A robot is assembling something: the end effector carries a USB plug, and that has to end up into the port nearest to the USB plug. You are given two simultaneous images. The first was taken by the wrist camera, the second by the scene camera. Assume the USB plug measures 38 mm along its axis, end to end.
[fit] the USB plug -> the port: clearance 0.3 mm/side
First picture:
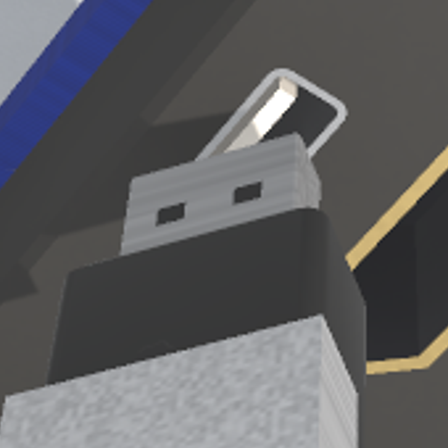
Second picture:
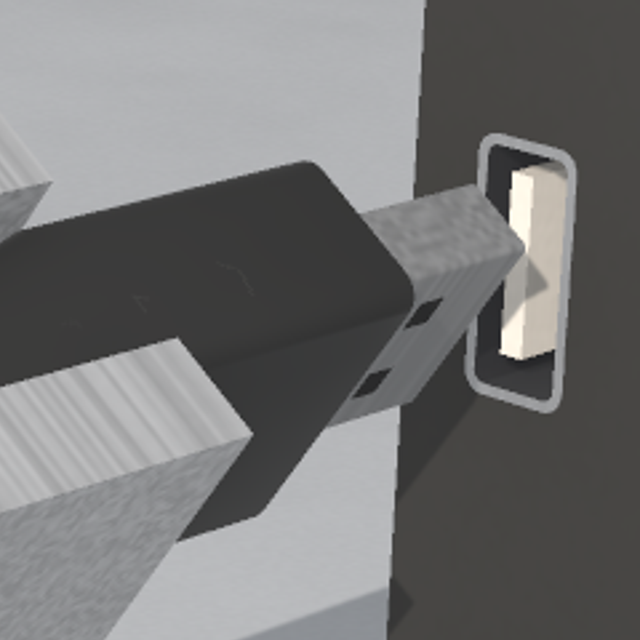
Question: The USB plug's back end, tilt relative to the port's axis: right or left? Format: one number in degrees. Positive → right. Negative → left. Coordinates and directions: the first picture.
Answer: 0.0
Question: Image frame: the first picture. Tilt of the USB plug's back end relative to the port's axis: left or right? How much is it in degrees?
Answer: 0.0°
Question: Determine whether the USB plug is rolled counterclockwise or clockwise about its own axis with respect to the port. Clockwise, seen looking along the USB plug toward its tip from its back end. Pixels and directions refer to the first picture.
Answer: Clockwise
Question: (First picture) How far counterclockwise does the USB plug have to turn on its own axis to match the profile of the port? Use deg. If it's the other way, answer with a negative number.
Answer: 34.7
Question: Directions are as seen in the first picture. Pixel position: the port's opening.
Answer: [257, 153]
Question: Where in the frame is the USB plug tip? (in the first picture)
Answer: [225, 179]
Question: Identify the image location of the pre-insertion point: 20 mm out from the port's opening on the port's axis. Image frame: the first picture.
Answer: [243, 339]
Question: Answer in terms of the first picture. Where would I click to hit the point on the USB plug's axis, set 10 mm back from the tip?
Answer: [217, 270]
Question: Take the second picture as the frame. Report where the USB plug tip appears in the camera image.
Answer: [444, 293]
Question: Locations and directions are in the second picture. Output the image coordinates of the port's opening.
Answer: [520, 273]
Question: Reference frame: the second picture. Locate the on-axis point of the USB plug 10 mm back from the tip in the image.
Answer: [312, 331]
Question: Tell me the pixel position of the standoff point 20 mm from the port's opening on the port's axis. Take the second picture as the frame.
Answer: [256, 349]
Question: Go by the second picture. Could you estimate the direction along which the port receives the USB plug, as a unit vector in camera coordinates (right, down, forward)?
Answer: [0.63, -0.16, 0.76]
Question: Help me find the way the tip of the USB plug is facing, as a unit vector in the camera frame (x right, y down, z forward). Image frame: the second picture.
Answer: [0.63, -0.16, 0.76]
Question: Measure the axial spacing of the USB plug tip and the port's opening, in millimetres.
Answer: 3.8
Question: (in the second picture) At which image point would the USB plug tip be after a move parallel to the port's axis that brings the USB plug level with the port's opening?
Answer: [491, 279]
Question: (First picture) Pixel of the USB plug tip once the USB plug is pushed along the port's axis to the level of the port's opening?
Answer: [228, 147]
